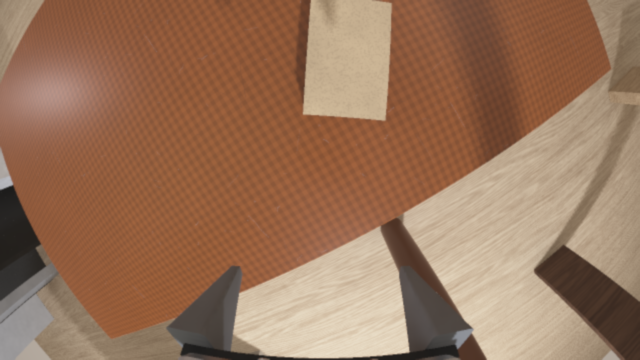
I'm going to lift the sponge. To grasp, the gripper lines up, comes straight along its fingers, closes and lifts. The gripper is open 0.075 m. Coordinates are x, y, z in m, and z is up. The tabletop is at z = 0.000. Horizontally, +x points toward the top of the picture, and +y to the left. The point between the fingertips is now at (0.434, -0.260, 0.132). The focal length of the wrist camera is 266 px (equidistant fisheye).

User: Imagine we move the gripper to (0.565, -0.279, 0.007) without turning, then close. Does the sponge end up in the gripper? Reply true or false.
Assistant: true
